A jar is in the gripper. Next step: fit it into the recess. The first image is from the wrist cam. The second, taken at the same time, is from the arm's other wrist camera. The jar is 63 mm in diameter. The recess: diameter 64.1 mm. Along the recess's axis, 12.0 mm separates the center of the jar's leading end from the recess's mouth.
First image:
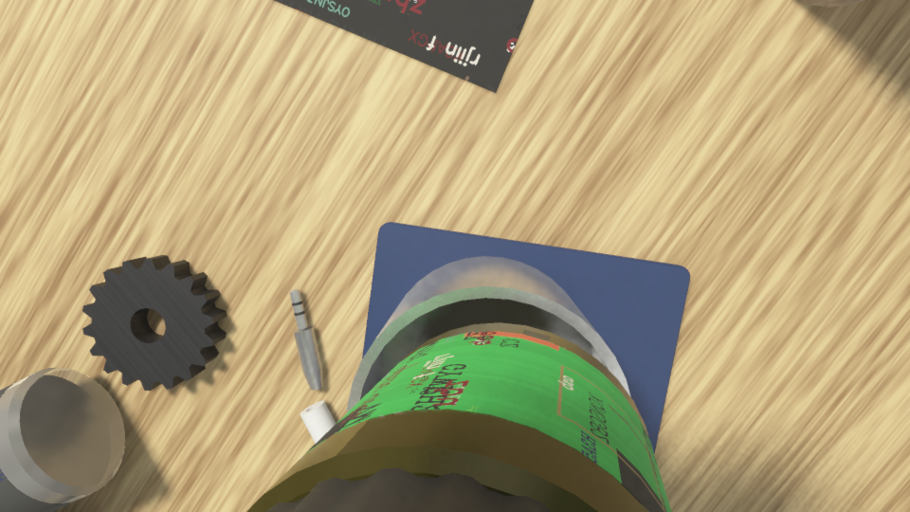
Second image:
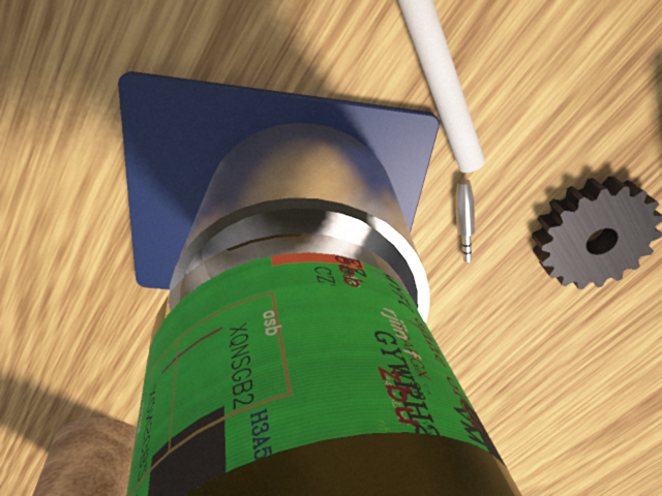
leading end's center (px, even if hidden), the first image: (503, 460)
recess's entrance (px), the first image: (488, 427)
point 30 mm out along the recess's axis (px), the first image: (490, 495)
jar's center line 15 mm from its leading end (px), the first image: (493, 496)
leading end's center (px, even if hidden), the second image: (287, 338)
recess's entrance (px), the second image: (300, 313)
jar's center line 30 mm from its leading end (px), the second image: (307, 445)
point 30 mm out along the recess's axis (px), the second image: (299, 403)
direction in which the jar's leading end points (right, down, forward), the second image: [-0.21, -0.53, 0.82]
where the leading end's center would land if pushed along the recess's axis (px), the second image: (288, 307)
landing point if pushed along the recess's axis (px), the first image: (501, 436)
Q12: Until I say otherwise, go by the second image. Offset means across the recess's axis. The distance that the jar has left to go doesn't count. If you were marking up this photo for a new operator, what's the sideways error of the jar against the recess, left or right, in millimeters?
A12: Left, 3.3 mm
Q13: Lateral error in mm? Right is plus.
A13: -3.3 mm
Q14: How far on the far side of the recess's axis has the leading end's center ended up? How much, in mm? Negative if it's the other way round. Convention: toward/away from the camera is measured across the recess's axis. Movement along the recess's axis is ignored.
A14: -1.9
